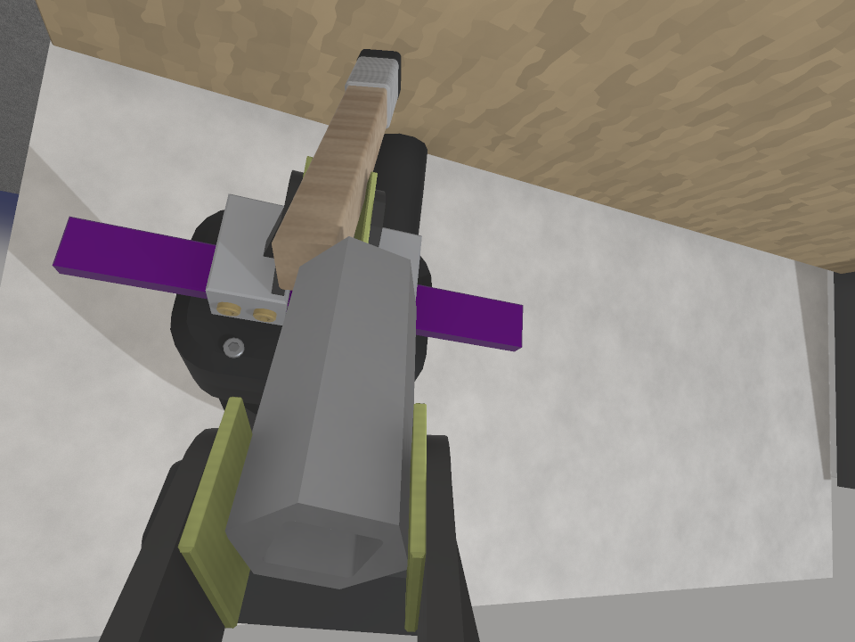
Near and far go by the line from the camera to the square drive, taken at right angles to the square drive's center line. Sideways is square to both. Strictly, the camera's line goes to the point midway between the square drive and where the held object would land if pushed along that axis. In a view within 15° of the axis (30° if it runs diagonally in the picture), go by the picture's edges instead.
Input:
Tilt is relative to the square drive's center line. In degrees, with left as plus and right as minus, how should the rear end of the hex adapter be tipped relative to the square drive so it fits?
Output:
+3.6°
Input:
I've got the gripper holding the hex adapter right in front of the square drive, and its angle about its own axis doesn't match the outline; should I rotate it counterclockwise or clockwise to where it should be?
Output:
Rotate it 22.5° counterclockwise.
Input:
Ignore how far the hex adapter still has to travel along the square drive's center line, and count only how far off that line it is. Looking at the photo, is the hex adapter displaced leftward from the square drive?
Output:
No
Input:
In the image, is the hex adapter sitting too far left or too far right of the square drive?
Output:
Right
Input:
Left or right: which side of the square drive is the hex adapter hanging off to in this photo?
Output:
right
